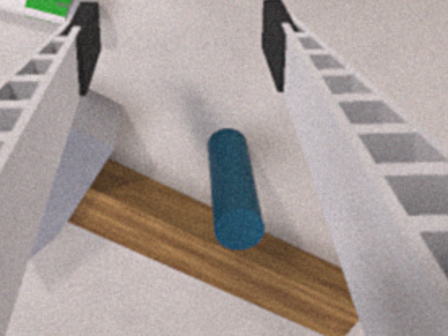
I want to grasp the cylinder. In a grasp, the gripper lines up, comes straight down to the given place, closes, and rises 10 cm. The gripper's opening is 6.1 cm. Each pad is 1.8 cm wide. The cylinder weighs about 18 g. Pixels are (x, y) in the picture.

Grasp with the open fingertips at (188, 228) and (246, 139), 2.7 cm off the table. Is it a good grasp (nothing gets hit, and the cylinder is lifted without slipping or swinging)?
Yes.
